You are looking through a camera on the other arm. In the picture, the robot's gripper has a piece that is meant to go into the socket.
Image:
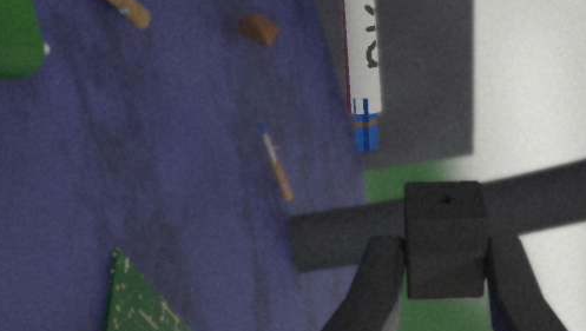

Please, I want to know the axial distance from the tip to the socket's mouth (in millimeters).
22.6
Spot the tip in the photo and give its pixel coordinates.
(365, 148)
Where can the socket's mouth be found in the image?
(444, 199)
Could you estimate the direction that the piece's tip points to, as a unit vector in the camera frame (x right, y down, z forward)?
[0.00, 0.85, 0.53]
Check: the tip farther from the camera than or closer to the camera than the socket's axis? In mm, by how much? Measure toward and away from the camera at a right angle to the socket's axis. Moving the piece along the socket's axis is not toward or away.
19.3 mm closer
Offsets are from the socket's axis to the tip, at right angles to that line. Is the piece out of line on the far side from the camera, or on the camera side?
On the camera side, 19.3 mm.
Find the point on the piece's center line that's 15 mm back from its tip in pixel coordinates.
(361, 71)
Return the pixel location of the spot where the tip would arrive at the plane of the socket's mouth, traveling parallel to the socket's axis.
(371, 246)
